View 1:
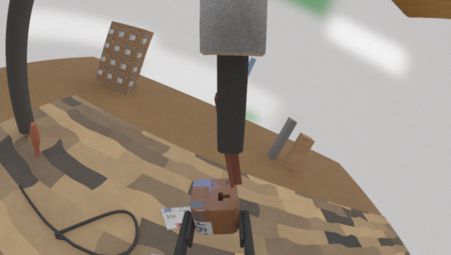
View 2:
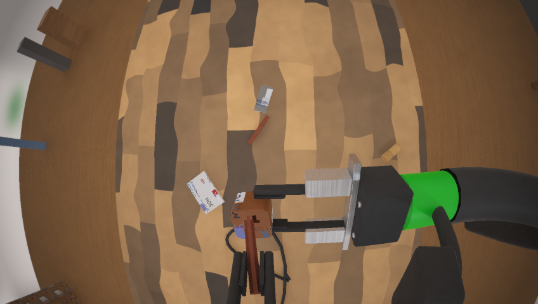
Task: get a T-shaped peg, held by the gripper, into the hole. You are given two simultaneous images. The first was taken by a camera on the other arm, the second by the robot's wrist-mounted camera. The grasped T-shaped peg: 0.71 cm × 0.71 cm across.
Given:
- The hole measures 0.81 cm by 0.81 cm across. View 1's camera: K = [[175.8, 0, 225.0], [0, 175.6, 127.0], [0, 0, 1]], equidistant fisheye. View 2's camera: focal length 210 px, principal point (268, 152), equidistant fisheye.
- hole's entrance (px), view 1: (224, 196)
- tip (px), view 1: (236, 183)
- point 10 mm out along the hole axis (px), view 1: (223, 185)
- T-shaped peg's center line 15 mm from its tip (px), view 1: (234, 167)
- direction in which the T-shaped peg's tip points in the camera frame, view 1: [0.14, 0.83, 0.54]
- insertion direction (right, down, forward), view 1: [0.04, 0.92, 0.38]
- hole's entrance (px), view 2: (254, 219)
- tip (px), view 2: (248, 218)
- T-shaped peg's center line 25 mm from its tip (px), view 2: (250, 244)
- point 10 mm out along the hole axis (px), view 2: (253, 227)
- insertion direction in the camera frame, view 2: [0.05, -0.38, 0.93]
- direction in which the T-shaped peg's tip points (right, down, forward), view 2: [-0.13, -0.44, 0.89]
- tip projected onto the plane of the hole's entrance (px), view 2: (250, 211)
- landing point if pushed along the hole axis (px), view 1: (236, 193)

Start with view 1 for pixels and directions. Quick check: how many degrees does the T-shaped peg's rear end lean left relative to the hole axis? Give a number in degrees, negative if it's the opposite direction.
5.5

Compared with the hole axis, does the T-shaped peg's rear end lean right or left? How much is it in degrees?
5.5 degrees left

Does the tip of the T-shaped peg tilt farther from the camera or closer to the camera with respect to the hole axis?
farther

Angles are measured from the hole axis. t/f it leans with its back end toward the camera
true

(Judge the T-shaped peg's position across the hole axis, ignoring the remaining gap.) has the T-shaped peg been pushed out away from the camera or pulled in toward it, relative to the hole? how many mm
pushed out away from the camera, 2 mm

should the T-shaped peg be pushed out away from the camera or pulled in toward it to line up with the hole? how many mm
pulled in toward the camera, 2 mm

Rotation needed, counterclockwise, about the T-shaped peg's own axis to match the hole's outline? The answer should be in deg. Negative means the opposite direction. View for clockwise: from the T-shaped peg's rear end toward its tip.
5.9

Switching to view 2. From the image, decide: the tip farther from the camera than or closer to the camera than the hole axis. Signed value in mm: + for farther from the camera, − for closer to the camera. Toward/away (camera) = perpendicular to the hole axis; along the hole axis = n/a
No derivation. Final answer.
-7

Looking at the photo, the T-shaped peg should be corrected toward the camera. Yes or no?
No
